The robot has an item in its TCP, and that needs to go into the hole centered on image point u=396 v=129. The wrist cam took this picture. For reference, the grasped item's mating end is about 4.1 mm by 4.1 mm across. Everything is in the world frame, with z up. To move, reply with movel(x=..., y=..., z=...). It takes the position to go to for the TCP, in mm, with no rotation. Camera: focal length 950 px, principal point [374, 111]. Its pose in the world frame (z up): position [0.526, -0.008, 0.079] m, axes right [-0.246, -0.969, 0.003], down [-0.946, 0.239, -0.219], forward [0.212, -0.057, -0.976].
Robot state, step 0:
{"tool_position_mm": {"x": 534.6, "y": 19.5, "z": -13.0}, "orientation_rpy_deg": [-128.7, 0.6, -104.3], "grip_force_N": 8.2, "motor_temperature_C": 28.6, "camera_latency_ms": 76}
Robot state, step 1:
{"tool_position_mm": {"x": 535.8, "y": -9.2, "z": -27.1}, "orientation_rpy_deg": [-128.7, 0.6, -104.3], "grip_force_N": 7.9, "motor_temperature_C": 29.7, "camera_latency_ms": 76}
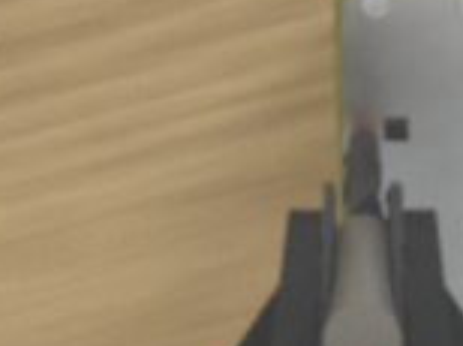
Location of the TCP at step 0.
{"x": 534.6, "y": 19.5, "z": -13.0}

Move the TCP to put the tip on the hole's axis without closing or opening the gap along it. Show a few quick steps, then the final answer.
Now at {"x": 535.8, "y": -9.2, "z": -27.1}
Move by {"x": -0.4, "y": -5.7, "z": 0.6}
x: 535.8 - 0.4 = 535.4
y: -9.2 - 5.7 = -14.9
z: -27.1 + 0.6 = -26.5
=> movel(x=535.4, y=-14.9, z=-26.5)
